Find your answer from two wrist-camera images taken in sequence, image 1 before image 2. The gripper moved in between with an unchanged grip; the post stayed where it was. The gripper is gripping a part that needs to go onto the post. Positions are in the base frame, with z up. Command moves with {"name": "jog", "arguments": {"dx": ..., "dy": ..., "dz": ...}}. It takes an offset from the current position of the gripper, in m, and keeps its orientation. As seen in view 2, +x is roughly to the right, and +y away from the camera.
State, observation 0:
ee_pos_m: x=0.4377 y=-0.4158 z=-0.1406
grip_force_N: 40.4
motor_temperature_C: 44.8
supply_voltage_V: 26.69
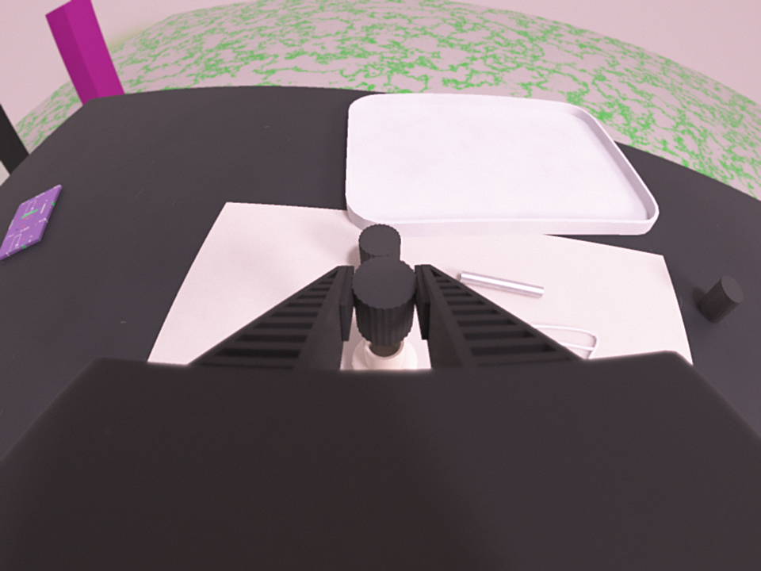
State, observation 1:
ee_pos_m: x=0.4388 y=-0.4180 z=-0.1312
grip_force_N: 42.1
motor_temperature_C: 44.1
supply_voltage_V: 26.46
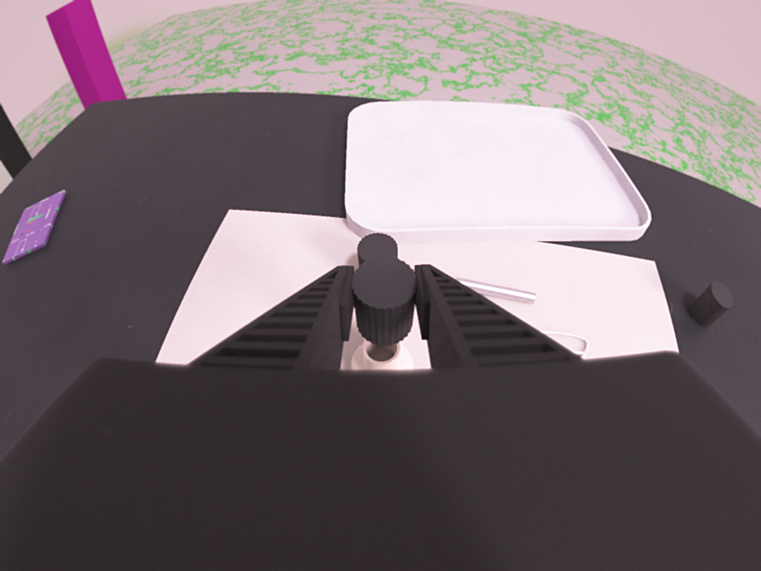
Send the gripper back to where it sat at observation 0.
{"name": "jog", "arguments": {"dx": -0.0011, "dy": 0.0022, "dz": -0.0094}}
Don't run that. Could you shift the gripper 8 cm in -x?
{"name": "jog", "arguments": {"dx": -0.0800, "dy": 0.0000, "dz": 0.0000}}
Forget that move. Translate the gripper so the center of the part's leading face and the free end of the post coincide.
{"name": "jog", "arguments": {"dx": -0.0020, "dy": -0.0035, "dz": -0.0160}}
